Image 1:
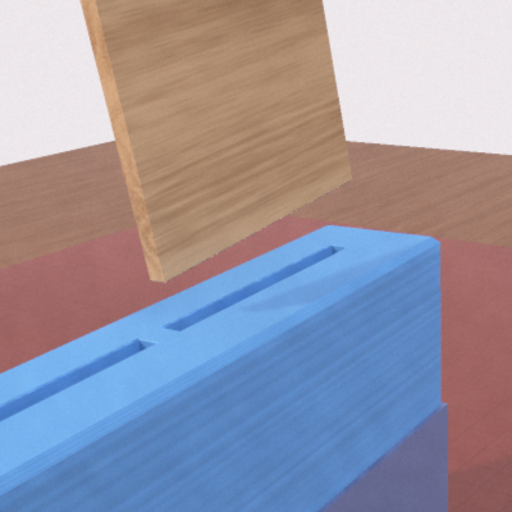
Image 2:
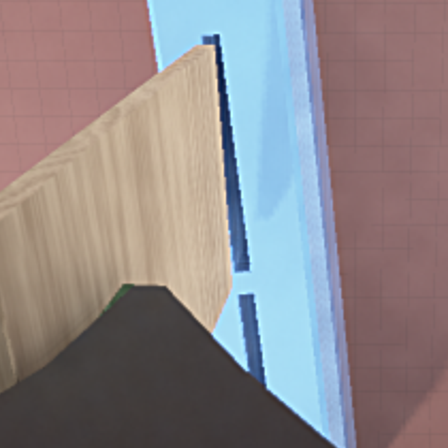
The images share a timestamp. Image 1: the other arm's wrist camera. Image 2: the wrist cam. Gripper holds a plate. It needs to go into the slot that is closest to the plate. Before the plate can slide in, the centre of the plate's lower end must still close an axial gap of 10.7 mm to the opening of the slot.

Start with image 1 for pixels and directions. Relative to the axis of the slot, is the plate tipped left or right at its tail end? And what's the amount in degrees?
left, 8°

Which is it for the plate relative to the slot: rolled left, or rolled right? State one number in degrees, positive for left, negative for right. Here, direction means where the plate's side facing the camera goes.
+5

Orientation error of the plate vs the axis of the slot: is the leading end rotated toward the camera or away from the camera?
away

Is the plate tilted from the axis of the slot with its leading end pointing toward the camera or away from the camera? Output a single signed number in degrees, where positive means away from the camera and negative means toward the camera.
+3

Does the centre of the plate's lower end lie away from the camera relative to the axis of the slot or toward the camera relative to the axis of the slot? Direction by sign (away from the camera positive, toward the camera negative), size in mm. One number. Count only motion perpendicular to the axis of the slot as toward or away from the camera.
0.0

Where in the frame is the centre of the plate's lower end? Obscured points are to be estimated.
(261, 225)

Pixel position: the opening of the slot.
(264, 282)

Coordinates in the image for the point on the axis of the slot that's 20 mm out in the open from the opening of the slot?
(258, 174)

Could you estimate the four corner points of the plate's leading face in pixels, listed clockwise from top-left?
(150, 281), (338, 179), (352, 179), (165, 283)

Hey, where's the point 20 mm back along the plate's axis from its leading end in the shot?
(238, 116)

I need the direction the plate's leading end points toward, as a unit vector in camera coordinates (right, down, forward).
[0.17, 0.91, 0.37]

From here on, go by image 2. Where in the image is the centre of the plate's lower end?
(216, 174)

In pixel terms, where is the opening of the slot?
(227, 158)

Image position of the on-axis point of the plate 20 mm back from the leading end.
(183, 224)

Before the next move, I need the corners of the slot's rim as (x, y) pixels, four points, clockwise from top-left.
(201, 35), (219, 34), (250, 270), (234, 272)

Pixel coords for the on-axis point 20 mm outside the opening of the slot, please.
(205, 190)

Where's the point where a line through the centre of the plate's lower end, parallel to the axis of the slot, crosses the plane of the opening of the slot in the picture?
(227, 158)

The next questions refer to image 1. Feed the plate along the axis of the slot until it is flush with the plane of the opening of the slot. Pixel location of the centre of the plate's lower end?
(264, 282)
